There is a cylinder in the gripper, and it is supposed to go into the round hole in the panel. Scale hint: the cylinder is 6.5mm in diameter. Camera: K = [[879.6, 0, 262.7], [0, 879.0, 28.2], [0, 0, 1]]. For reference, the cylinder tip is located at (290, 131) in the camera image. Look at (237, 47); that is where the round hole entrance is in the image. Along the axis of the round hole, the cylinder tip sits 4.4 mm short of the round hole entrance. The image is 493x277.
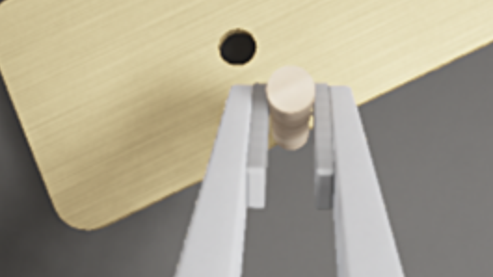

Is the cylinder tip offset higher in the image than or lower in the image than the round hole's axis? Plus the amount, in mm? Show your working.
Tip at (290, 131), round hole at (237, 47)
Gap along the axis ≈ 4.4 mm
Pushed straight in, it lands at (290, 135)
Its miss has a component of 88.7 px toward the bottom of the picture
Scale that way ≈ 5.17 px/mm
Offset = 88.7 / 5.17 = 17.2 mm
So: lower, 17.2 mm

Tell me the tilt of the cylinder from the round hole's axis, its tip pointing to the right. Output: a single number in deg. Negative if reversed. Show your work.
Tip at (290, 131)
30 mm back along its center line: (290, 102)
If it were straight, that would be at (286, 100)
The difference has a component of 4.0 px to the right
At about 6.71 px/mm, that's 4.0 / 6.71 = 0.6 mm
Its top leans asin(0.6 / 30) = 1° that way, so its tip points to the left
So: -1

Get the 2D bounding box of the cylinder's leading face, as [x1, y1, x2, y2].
[272, 114, 308, 149]

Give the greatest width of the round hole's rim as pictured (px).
39 px

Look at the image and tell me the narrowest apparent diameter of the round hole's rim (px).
38 px

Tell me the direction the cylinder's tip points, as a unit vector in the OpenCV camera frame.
[0.03, 0.26, 0.97]

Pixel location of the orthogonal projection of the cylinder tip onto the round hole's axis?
(235, 41)
